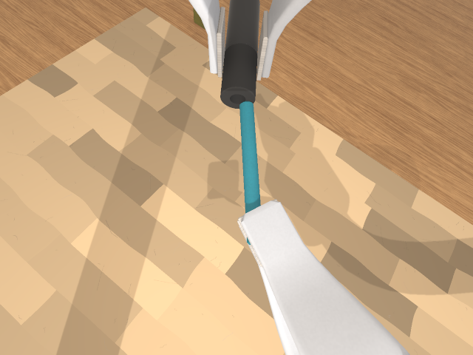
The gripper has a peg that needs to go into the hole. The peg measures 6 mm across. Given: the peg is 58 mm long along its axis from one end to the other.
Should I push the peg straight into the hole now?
No. Swing the peg's back end 6° left and 3° toward the camera, pivoting on its tip. Move the peg 4 mm left and 2 mm toward the camera. Then guide it straight in.
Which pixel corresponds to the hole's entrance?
(237, 99)
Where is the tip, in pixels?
(246, 103)
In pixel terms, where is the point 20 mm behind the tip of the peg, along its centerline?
(249, 147)
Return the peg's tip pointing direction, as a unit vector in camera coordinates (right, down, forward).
[-0.05, -0.97, 0.24]
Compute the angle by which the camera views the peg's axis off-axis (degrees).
59
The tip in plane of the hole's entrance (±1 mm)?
yes
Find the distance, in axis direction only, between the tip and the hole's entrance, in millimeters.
0
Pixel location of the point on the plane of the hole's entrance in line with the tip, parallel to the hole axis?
(246, 102)
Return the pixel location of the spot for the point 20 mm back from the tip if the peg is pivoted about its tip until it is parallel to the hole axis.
(243, 146)
